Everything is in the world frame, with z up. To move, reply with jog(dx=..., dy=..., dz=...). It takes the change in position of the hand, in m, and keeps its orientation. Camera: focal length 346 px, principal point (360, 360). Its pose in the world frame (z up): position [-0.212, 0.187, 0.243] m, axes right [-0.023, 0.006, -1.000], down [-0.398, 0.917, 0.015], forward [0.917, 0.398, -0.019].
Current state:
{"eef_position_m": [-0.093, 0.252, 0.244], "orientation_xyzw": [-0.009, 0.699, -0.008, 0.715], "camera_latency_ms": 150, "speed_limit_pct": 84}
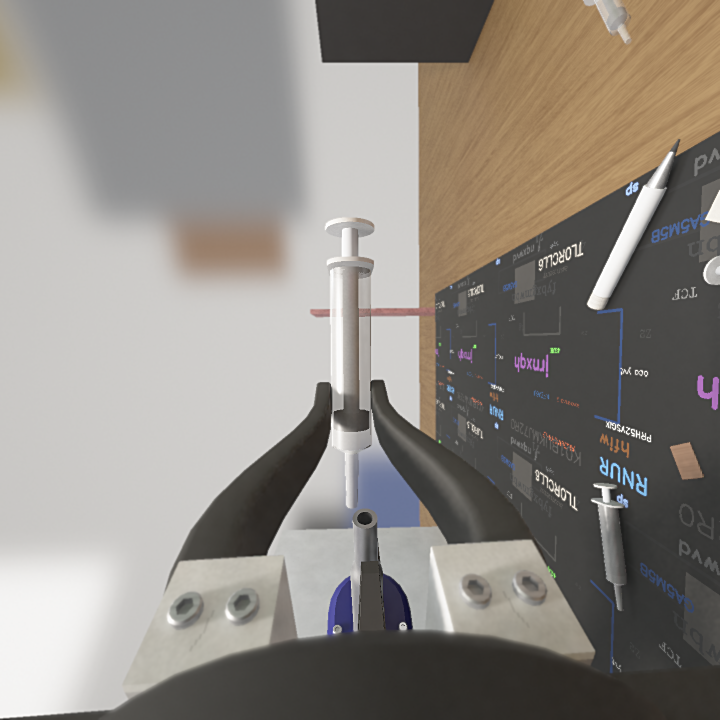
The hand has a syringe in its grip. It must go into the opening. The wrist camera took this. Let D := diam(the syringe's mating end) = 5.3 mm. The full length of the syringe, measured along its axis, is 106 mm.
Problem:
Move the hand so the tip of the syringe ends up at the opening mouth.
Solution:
jog(dx=-0.004, dy=0.003, dz=-0.005)
